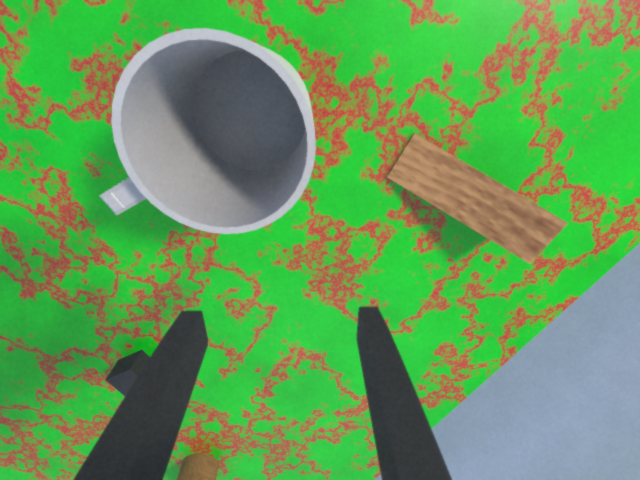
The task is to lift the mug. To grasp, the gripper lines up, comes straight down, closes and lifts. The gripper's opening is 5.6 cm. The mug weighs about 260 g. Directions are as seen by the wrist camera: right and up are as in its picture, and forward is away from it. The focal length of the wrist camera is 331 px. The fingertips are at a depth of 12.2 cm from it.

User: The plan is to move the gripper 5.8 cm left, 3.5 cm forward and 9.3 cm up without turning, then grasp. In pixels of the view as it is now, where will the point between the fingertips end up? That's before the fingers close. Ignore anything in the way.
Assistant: (167, 109)

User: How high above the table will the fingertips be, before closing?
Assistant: 7.7 cm

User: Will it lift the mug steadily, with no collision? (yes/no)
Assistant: yes

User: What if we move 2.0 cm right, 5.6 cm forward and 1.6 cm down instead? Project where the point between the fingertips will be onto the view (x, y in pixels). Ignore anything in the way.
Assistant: (331, 326)

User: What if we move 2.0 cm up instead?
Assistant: (282, 269)

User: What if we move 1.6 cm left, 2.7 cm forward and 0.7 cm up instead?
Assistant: (253, 292)

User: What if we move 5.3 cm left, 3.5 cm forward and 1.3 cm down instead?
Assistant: (178, 333)

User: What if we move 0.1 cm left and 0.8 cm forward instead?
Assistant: (283, 318)

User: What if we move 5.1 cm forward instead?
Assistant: (293, 299)

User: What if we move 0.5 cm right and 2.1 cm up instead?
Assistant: (296, 268)

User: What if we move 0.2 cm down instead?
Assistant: (282, 330)
